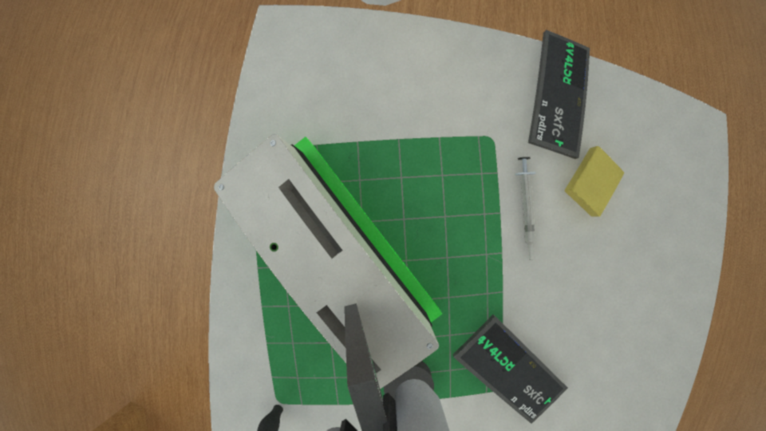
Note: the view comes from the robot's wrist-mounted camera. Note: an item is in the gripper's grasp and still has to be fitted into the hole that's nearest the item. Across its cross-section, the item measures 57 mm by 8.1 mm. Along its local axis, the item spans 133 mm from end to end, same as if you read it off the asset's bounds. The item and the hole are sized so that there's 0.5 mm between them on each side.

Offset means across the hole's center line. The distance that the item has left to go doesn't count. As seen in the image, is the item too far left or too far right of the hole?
Too far right
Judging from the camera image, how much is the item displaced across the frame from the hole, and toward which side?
8.4 mm toward the right
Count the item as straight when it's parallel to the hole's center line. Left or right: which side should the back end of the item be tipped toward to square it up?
Left
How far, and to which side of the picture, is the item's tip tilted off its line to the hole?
5° to the left
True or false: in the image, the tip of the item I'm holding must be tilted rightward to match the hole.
True
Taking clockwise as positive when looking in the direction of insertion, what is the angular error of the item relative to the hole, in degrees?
24°
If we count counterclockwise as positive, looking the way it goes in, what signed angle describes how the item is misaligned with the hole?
-24°
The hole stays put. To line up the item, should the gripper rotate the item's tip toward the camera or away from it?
Rotate the tip 6° toward the camera.
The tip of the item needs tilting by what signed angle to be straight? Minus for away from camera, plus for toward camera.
+6°
